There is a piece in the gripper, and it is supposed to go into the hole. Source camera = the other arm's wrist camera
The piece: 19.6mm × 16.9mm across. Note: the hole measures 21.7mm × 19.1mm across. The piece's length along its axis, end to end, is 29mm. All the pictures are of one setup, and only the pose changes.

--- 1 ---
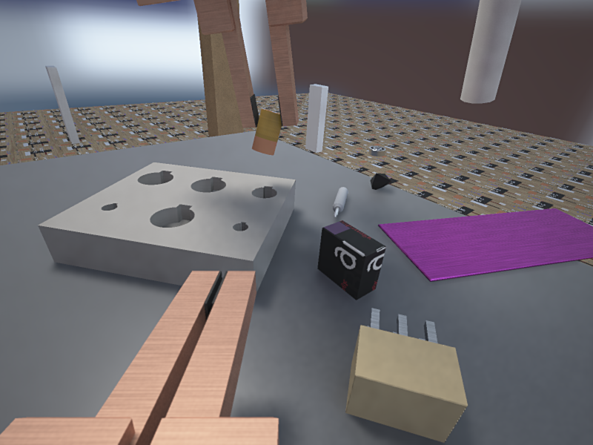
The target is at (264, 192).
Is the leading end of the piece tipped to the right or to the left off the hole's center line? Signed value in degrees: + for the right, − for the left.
-15
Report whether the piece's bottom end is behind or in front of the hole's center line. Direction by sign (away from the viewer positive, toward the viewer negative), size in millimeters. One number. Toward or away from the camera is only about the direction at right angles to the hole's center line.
+11
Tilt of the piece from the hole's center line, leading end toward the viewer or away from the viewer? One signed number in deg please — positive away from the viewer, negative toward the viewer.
-10
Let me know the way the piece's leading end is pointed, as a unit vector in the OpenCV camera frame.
[-0.29, 0.90, 0.33]

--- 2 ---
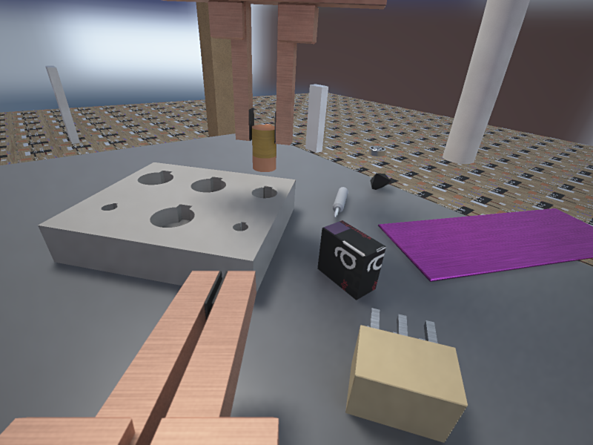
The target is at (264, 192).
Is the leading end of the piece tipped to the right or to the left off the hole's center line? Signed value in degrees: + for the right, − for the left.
0
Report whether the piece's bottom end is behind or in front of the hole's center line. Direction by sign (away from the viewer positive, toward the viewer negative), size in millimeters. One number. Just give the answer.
0
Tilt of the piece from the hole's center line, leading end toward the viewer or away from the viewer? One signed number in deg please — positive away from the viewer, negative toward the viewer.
0
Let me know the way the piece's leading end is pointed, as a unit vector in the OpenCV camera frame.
[-0.05, 0.85, 0.52]

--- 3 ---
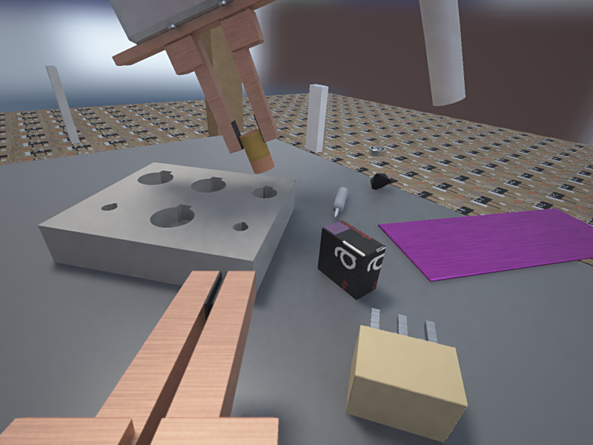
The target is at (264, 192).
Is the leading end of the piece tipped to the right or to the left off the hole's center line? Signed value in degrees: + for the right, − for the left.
+21
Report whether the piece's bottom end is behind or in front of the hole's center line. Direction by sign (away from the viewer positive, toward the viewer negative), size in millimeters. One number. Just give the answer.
+13
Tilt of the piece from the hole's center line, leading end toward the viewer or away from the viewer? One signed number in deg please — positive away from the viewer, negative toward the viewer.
-5
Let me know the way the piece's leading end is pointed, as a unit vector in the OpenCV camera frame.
[0.32, 0.84, 0.44]

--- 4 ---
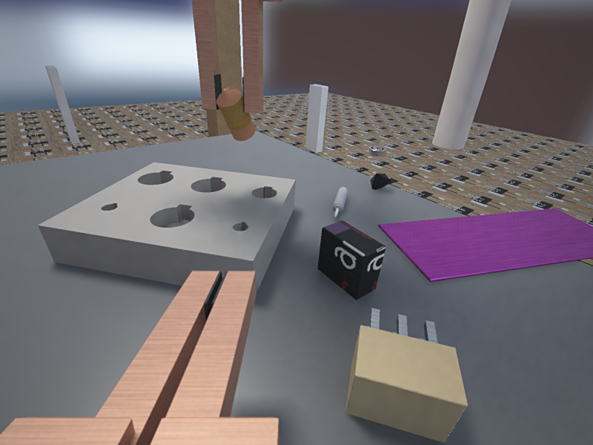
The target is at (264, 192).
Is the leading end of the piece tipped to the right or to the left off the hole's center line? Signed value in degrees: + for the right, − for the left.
+17
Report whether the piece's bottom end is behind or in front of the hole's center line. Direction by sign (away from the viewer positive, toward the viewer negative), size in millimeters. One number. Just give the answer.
+11
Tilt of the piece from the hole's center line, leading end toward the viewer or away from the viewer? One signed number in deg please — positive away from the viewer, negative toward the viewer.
+27
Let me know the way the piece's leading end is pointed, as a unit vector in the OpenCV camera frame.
[0.20, 0.50, 0.84]

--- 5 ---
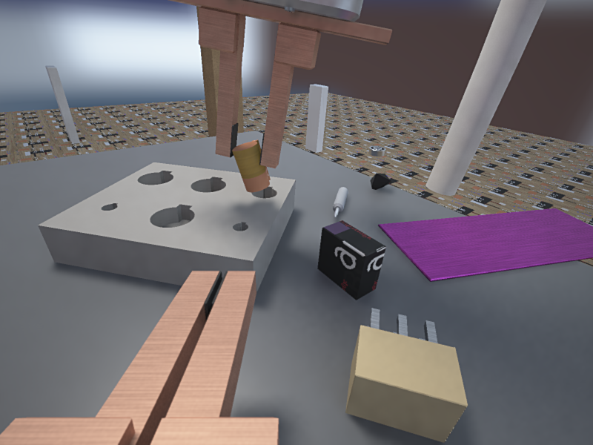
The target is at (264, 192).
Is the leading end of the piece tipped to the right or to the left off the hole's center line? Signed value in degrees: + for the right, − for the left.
+17
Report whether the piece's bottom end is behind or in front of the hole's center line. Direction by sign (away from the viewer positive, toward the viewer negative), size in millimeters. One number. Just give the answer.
-18
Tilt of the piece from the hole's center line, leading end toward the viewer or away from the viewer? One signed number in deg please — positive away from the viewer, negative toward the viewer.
-2
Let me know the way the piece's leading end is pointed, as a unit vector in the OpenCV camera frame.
[0.24, 0.83, 0.50]

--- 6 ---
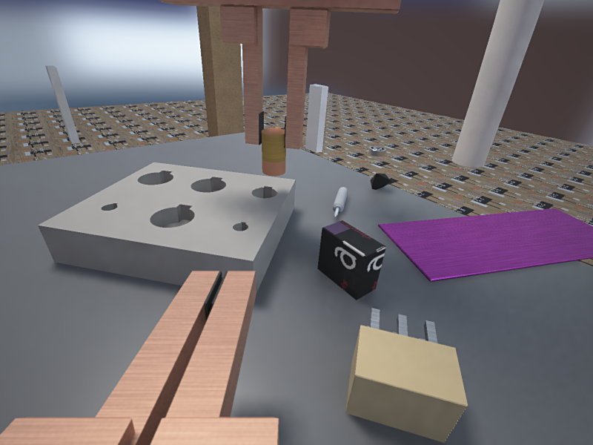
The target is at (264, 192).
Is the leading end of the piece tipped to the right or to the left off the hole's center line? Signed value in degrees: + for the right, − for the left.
+1
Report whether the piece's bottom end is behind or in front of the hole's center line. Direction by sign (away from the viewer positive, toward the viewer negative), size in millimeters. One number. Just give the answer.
-1
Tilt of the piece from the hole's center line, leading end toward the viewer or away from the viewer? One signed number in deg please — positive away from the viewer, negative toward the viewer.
+2
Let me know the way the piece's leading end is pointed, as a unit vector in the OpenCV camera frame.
[-0.04, 0.83, 0.55]

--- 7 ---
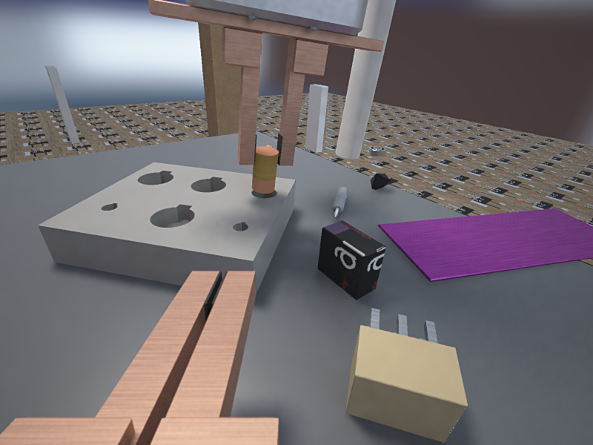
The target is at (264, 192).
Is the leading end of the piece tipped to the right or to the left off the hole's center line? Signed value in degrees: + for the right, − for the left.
-4
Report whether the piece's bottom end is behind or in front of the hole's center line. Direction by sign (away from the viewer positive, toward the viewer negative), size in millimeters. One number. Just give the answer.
-3
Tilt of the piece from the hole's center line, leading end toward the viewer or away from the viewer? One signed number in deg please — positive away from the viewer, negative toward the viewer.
+4
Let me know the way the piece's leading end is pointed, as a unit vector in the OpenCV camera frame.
[-0.13, 0.82, 0.56]

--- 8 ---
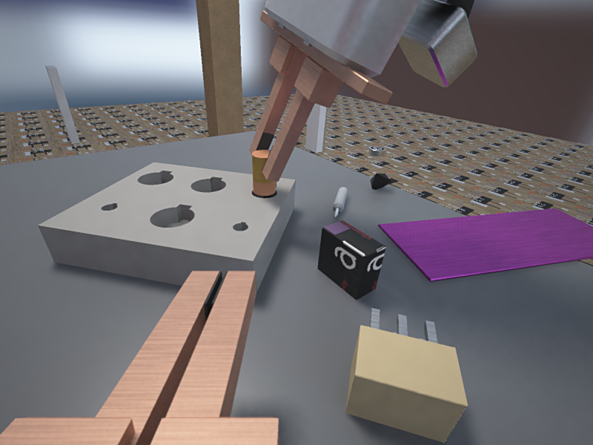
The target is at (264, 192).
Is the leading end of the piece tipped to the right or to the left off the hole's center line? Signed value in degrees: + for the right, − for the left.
+1
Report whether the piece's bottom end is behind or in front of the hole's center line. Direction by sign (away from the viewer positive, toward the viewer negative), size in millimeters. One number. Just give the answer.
0
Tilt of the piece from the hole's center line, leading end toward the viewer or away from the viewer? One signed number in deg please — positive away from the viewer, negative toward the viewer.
+2
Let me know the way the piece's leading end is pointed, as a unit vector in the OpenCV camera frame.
[-0.04, 0.84, 0.55]
